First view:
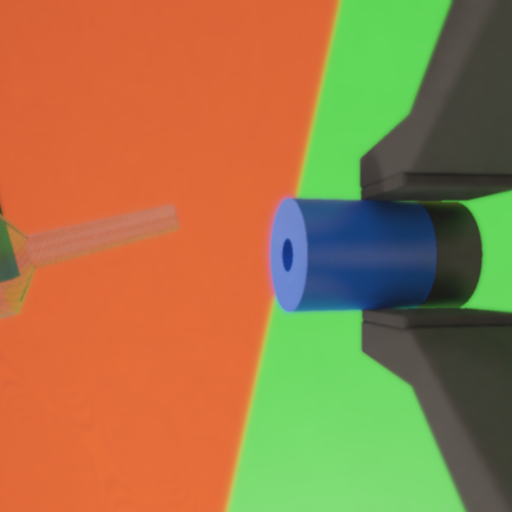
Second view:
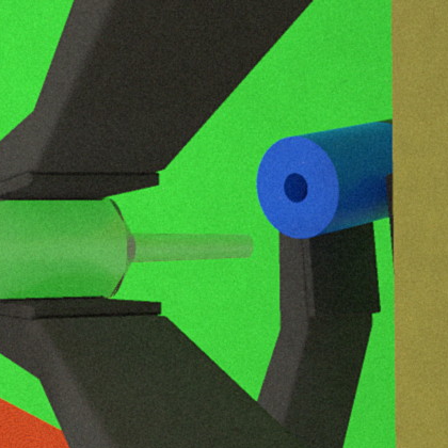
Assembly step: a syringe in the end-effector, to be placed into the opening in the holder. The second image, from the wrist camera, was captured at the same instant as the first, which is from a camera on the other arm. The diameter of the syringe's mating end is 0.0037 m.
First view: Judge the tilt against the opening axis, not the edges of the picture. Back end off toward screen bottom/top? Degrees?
Toward screen bottom, 14.6°
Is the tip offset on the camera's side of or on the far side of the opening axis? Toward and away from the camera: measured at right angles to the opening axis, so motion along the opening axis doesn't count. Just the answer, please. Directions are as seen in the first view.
camera's side
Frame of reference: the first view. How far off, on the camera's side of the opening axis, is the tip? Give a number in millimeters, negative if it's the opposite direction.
5.8
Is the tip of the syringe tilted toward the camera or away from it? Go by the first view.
toward
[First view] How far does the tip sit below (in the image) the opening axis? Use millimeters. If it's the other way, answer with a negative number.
-4.5
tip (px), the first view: (176, 216)
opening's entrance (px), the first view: (287, 255)
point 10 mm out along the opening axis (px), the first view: (209, 255)
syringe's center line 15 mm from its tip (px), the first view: (41, 249)
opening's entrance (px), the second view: (295, 188)
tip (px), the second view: (247, 245)
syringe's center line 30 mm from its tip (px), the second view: (23, 249)
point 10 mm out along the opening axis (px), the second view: (243, 199)
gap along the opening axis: 15.1 mm
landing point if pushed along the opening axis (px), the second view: (328, 225)
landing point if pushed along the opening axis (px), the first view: (303, 218)
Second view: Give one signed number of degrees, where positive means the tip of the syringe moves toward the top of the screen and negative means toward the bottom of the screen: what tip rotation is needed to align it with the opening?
11.2
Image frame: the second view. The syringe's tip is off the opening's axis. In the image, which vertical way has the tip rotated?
Down
